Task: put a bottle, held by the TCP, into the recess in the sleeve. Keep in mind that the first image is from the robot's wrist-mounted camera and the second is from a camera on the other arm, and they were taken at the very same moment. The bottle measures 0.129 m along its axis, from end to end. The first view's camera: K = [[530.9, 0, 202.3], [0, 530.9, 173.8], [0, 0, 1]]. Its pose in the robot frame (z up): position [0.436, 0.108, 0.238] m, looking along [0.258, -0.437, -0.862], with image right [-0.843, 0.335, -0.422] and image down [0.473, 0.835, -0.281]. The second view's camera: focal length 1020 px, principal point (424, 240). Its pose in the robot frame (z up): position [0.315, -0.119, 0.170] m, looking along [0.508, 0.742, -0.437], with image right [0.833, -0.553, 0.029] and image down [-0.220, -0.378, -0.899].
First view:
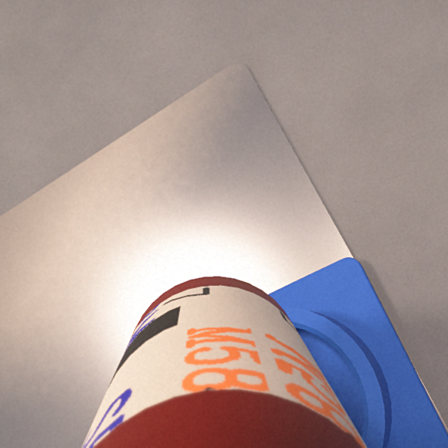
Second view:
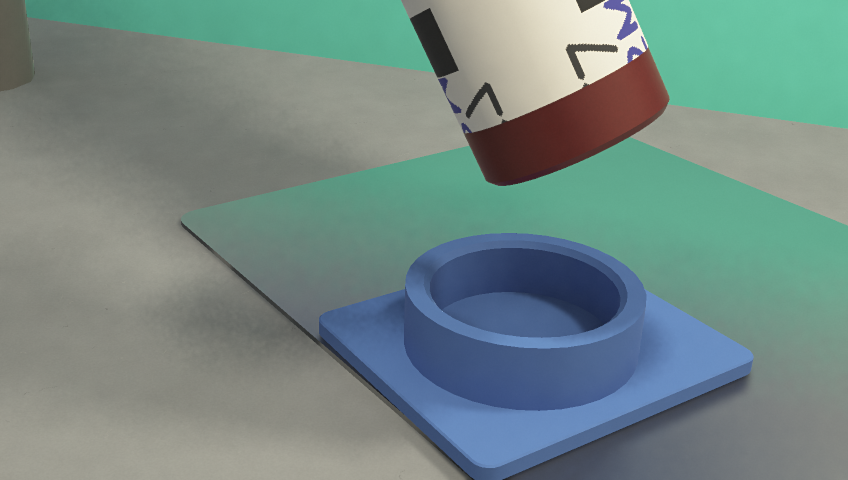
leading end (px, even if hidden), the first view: (214, 360)
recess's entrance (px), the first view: (284, 405)
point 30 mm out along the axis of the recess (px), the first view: (259, 413)
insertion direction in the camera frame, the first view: [0.42, 0.28, 0.86]
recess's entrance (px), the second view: (524, 284)
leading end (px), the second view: (578, 144)
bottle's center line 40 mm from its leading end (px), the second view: (520, 15)
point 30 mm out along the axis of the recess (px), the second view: (531, 200)
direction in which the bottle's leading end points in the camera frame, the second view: [0.43, 0.88, 0.18]
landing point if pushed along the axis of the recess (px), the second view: (561, 310)
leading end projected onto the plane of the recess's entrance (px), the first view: (267, 357)
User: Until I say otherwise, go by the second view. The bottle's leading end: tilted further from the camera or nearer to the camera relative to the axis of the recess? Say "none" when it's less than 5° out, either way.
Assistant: nearer
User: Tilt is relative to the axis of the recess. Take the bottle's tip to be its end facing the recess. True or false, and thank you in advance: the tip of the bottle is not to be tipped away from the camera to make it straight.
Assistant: False
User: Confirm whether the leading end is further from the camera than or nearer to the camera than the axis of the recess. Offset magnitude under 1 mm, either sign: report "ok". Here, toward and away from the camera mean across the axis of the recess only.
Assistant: nearer
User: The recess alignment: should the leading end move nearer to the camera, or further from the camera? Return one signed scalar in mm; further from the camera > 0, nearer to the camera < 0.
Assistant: 14.9
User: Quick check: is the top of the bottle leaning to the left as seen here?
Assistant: Yes.
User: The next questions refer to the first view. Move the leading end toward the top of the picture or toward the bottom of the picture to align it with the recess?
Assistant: down
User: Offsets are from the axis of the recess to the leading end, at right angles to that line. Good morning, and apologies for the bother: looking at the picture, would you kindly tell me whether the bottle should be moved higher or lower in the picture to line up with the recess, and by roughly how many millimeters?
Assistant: Lower, by 19.1 mm
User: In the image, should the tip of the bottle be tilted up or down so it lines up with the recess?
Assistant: down
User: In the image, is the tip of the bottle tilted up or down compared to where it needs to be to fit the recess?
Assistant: up
